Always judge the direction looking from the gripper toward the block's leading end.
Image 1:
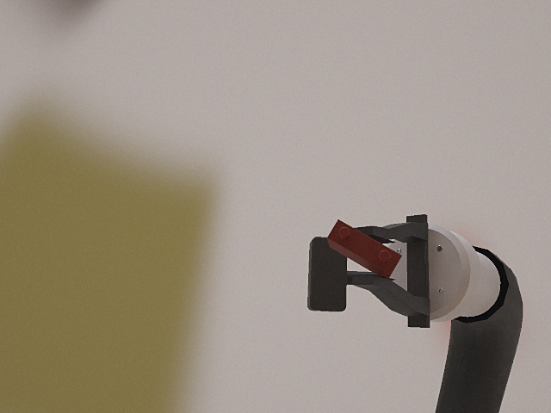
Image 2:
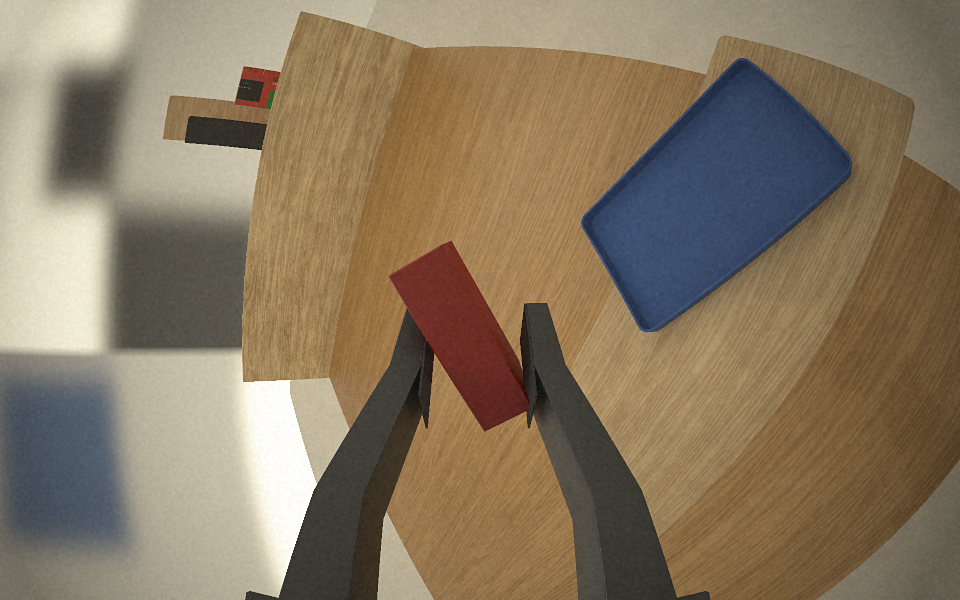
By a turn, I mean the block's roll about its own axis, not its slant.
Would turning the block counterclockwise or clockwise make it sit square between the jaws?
clockwise
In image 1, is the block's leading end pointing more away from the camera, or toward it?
toward
